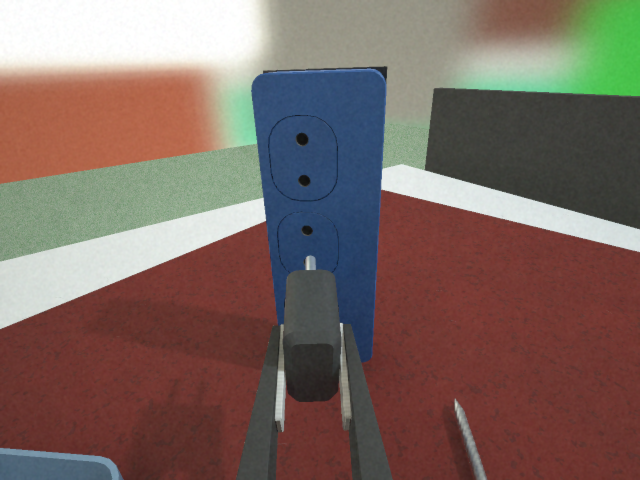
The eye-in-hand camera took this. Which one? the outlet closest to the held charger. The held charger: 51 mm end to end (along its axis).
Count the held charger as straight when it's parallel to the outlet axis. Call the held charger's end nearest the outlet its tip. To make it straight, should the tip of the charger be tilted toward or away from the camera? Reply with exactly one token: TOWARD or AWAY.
AWAY
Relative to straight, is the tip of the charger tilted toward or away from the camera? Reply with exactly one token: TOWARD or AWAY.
TOWARD
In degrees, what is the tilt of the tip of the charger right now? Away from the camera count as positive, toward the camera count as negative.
-6°
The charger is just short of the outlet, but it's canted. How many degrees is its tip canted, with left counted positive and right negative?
+12°
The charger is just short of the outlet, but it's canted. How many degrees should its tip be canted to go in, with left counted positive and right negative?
-12°
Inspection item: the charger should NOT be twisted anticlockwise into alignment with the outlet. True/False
False
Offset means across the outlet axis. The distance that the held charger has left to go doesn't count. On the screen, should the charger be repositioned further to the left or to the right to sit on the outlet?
It should be repositioned further to the left.
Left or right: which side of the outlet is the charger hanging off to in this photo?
right
